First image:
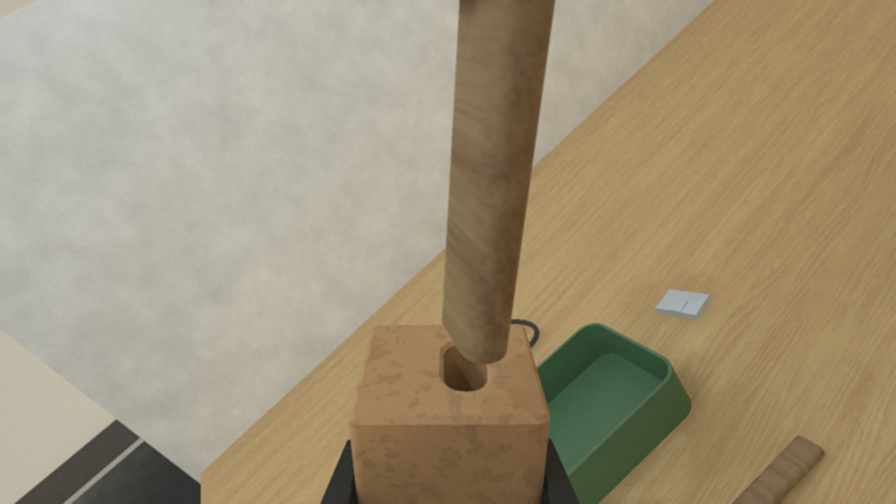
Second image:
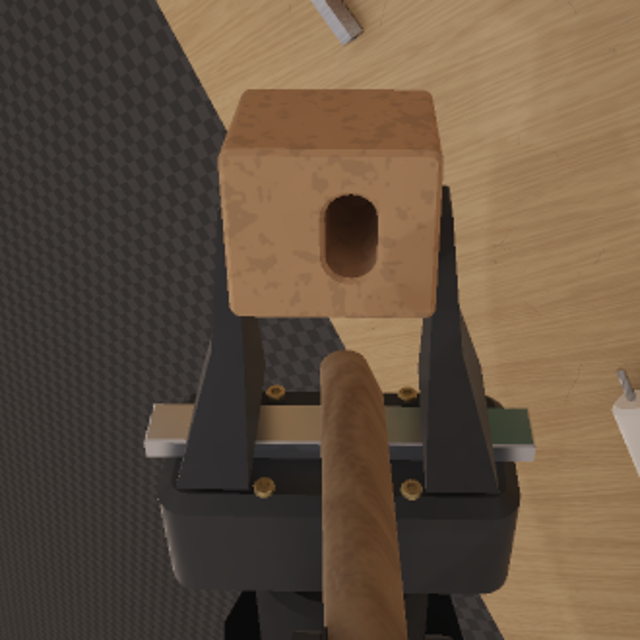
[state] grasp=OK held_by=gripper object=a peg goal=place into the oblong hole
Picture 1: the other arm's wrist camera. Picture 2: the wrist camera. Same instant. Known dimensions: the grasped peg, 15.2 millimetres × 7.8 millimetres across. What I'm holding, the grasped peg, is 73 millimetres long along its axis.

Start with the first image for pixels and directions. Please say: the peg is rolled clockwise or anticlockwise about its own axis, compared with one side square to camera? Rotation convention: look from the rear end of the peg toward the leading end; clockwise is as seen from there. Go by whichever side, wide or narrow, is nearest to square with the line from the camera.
anticlockwise
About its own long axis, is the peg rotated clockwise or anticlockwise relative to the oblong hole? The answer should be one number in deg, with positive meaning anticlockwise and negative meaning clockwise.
21
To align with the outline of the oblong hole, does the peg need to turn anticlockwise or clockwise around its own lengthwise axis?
clockwise
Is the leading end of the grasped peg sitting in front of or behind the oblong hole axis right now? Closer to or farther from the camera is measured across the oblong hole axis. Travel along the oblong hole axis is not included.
in front
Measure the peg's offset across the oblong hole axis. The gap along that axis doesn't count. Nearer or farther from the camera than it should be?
nearer
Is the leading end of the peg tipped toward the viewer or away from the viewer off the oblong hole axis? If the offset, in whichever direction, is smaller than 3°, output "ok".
away
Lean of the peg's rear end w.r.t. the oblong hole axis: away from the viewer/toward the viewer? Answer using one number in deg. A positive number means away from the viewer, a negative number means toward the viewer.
-4
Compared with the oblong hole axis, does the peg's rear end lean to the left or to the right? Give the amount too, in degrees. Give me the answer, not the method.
3° right
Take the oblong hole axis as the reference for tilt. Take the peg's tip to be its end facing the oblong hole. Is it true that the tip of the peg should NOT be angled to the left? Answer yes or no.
yes
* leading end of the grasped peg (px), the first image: (472,337)
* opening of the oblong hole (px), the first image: (464,363)
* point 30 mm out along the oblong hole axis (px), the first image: (466,233)
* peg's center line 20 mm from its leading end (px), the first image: (482,227)
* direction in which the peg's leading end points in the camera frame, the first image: [-0.05, 0.89, 0.45]
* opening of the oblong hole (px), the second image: (351,239)
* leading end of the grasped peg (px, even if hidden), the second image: (352,381)
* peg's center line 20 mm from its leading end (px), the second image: (357,471)
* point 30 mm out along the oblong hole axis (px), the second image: (347,339)
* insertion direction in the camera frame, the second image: [0.03, -0.50, 0.87]
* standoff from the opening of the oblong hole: 18 mm
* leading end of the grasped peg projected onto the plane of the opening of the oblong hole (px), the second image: (354,320)
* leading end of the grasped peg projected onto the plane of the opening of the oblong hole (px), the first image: (471,420)
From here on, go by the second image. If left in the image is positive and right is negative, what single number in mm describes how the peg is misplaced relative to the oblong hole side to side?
-1 mm
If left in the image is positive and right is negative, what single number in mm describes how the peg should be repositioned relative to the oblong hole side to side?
+1 mm
